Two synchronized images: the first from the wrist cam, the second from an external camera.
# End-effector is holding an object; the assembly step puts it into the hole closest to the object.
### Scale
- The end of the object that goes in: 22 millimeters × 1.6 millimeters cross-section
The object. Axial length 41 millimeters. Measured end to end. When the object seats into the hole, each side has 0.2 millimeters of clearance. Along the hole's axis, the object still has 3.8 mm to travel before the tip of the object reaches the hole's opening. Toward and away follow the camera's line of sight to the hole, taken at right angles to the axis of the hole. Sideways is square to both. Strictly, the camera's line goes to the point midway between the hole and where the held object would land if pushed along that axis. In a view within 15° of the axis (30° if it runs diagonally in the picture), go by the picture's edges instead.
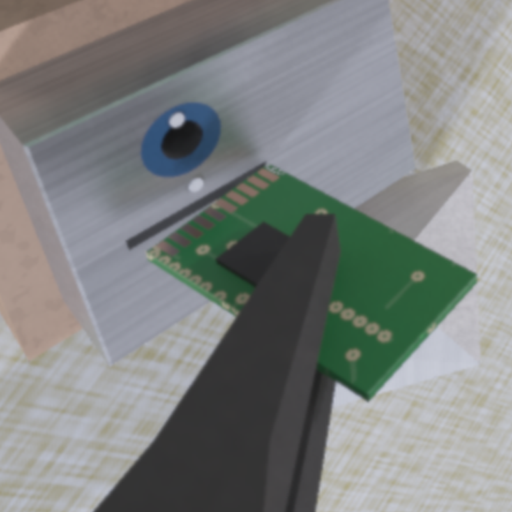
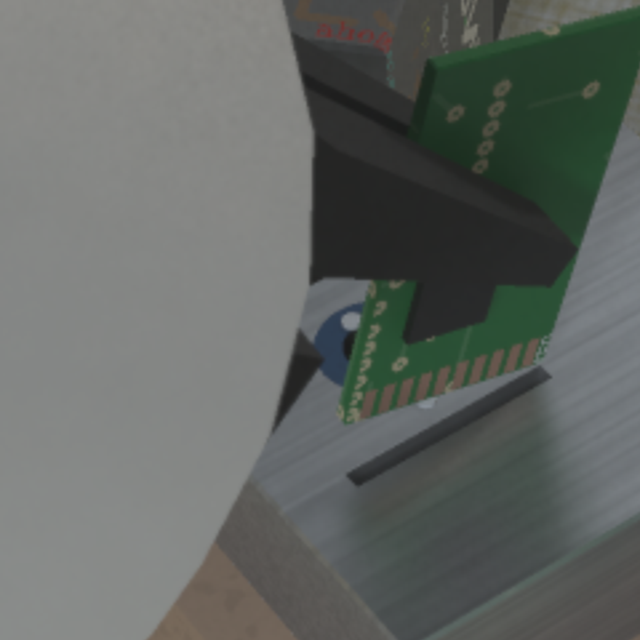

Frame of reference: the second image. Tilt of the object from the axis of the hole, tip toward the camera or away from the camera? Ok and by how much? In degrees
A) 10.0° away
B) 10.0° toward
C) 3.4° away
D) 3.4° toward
D
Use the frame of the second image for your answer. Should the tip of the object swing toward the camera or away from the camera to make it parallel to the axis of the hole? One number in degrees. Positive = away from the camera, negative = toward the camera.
3.4
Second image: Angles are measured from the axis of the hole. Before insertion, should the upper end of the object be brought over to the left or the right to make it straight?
left
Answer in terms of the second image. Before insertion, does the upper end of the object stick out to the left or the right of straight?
right
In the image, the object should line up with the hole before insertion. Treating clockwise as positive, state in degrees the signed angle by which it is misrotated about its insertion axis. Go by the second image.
+3.4°
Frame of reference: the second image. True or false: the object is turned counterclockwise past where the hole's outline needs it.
False
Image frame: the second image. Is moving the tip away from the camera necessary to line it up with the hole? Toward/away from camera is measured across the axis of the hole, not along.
no
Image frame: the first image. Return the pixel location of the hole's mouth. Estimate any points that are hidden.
(200, 203)
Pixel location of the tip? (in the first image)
(211, 208)
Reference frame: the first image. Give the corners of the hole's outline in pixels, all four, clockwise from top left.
(125, 240), (266, 160), (268, 170), (128, 250)
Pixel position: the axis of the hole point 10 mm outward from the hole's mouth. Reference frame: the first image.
(232, 235)
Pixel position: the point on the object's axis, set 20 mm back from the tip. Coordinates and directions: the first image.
(308, 264)
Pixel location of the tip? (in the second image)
(440, 388)
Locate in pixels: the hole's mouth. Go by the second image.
(450, 425)
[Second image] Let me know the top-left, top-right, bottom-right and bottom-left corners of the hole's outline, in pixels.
(344, 474), (540, 365), (552, 377), (357, 487)
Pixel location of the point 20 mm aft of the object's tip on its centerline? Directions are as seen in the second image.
(487, 229)
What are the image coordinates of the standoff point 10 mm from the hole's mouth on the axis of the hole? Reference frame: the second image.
(448, 353)
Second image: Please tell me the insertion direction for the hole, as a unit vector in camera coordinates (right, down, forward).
[0.05, 0.62, 0.78]
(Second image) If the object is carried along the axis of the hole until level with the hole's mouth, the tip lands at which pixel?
(441, 415)
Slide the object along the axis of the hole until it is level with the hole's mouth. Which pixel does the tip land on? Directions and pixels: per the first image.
(199, 196)
